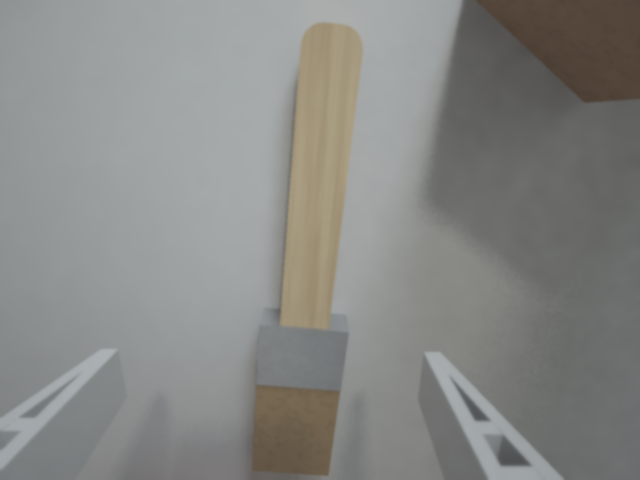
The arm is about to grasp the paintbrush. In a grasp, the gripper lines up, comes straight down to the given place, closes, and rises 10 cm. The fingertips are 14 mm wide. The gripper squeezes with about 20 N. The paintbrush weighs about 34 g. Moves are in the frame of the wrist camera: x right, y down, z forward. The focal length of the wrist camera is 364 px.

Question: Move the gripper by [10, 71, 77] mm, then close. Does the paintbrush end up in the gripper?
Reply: No.

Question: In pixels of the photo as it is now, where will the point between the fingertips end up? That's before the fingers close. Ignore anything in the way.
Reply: [317, 470]

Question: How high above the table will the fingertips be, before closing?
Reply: 4 mm

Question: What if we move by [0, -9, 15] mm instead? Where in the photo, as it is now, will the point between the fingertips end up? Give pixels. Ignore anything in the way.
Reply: [279, 322]

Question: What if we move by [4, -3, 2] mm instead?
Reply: [291, 359]

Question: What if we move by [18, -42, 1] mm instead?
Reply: [345, 201]

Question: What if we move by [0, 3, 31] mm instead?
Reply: [284, 349]

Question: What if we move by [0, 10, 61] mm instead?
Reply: [292, 344]
